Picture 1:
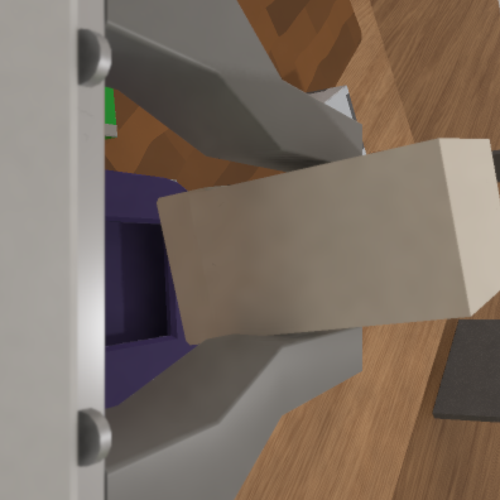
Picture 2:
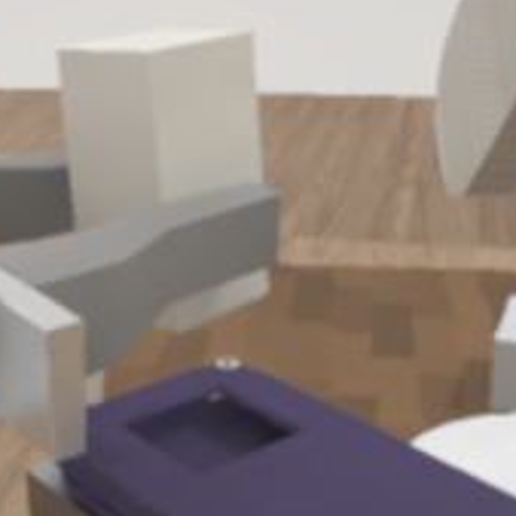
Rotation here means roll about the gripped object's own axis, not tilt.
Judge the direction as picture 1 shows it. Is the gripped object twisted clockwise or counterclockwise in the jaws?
counterclockwise

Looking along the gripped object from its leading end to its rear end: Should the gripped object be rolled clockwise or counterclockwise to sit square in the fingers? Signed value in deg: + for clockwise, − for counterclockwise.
-8.5

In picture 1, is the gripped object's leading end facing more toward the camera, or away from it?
away

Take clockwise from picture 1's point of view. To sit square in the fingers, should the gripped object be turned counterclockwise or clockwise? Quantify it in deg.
8.5 degrees clockwise

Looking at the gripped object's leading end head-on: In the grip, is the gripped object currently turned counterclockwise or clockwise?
clockwise
